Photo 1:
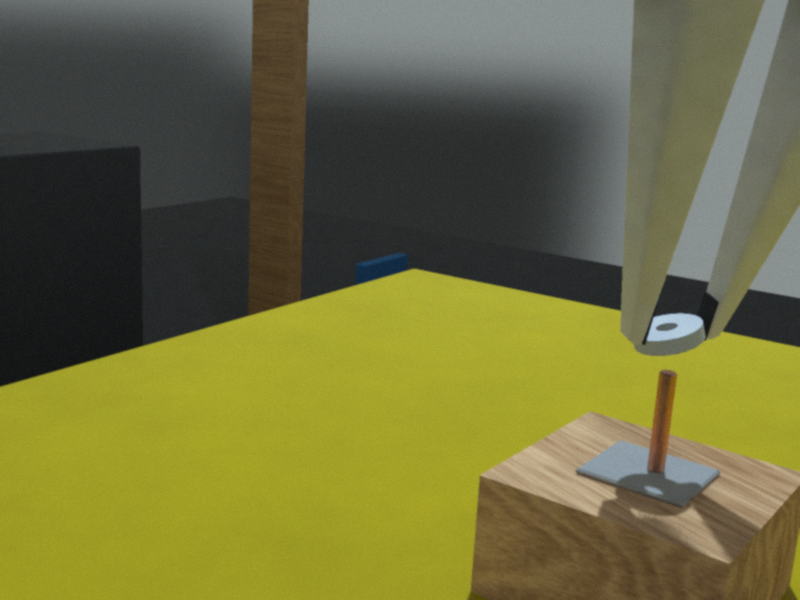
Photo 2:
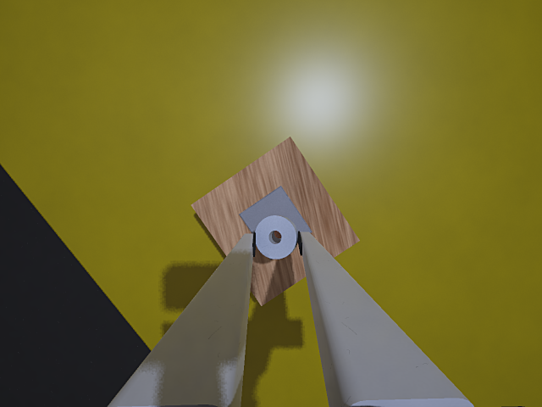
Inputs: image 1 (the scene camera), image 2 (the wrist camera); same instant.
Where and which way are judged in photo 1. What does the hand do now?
Swing the gripped component's rear end 15.8 deg right and 6.9 deg farther from the camera, pivoting on its leading end. Shift the gripped component 1 mm right and 1 mm farther from the camera. Then slide it straight on.
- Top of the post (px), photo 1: (668,372)
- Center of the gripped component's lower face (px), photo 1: (669,342)
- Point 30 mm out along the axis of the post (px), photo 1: (679,287)
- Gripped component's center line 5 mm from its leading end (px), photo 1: (667,328)
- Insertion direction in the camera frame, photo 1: [-0.05, 0.97, 0.25]
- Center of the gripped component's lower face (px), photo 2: (277,236)
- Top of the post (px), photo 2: (279,233)
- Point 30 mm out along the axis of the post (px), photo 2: (280,242)
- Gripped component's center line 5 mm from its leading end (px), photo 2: (275,237)
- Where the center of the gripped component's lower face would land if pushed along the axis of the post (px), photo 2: (277,233)
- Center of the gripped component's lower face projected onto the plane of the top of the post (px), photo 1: (665,372)
